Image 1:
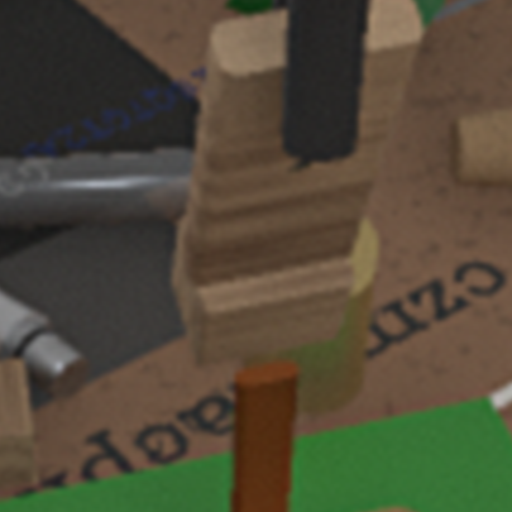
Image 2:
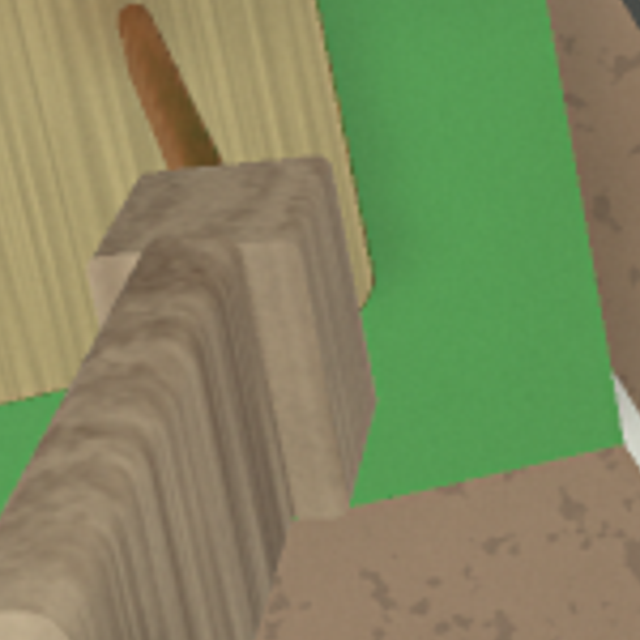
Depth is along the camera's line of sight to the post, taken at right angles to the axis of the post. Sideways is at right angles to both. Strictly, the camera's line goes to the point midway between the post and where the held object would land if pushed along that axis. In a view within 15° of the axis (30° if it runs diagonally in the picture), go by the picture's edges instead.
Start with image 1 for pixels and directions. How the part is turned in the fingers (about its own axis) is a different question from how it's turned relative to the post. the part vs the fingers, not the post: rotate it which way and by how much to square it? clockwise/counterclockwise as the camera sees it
clockwise, 14.2°

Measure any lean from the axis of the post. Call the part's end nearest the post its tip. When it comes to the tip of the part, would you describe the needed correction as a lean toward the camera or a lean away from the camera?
Toward

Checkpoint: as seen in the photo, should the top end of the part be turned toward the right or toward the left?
left

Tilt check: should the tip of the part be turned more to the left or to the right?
right

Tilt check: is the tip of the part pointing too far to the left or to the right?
left

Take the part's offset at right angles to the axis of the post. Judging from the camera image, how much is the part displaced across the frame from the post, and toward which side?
2.2 mm toward the left

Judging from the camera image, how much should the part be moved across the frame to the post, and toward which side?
2.2 mm toward the right

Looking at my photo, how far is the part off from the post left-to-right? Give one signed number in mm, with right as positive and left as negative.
-2.2 mm

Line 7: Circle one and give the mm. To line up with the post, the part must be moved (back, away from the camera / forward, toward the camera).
Back, away from the camera, 0.8 mm
